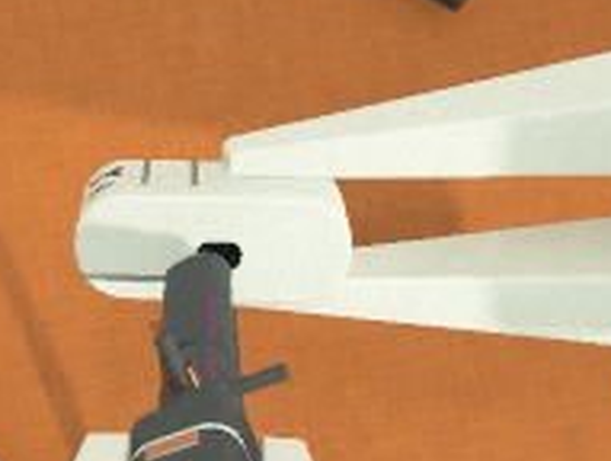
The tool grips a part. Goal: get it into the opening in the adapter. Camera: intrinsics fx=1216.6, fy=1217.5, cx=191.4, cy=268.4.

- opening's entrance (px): (219, 255)
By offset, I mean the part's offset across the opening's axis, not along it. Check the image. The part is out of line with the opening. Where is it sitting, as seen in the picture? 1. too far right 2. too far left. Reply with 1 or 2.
2
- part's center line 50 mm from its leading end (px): (195, 419)
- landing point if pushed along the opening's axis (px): (198, 264)
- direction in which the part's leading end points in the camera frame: [0.01, -0.38, 0.92]
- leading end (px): (198, 265)
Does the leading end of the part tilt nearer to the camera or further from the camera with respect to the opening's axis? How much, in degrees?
further, 4 degrees
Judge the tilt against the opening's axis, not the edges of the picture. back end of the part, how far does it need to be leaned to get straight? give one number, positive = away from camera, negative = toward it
+4°
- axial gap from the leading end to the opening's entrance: 0.3 mm
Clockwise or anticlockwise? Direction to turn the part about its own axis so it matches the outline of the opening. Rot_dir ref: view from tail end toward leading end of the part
clockwise
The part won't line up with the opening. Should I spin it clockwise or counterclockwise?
Spin it 23° clockwise.
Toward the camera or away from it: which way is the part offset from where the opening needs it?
Away
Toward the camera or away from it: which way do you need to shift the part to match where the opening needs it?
Toward
